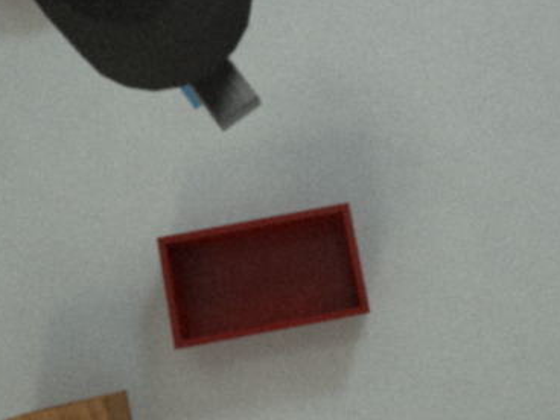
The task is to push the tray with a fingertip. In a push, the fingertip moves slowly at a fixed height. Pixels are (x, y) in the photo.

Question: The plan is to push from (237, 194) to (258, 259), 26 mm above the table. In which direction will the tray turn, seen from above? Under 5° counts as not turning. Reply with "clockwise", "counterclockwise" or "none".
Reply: none
